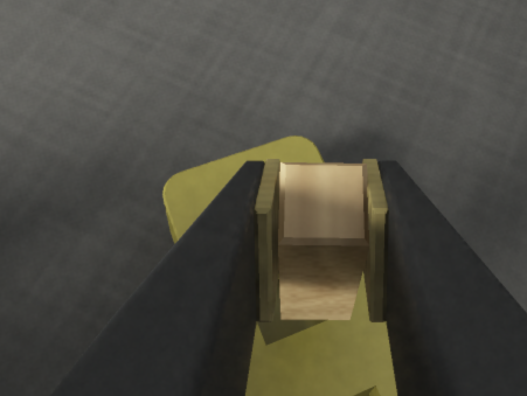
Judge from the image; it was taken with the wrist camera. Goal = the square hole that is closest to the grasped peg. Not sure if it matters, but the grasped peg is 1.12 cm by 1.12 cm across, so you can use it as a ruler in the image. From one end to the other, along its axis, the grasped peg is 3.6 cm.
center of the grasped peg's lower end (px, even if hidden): [315, 287]
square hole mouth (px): [285, 299]
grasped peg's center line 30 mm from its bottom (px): [322, 218]
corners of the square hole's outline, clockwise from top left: [241, 280], [304, 256], [331, 318], [266, 345]
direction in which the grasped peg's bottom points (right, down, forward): [-0.04, 0.50, 0.86]
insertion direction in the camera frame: [-0.10, 0.51, 0.85]
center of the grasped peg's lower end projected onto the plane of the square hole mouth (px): [308, 311]

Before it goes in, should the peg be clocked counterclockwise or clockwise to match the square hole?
counterclockwise

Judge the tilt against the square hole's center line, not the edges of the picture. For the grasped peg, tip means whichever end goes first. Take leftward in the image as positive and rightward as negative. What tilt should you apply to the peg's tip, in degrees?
3°

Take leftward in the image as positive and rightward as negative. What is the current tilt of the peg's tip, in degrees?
-3°

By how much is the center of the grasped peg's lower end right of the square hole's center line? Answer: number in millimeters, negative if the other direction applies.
5

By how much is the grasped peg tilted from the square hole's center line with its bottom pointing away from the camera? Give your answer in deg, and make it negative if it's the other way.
1

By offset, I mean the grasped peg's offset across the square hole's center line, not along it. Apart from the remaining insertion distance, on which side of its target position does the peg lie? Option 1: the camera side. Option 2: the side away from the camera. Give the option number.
1

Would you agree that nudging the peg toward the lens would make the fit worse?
Yes

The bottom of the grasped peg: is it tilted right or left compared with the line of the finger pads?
left
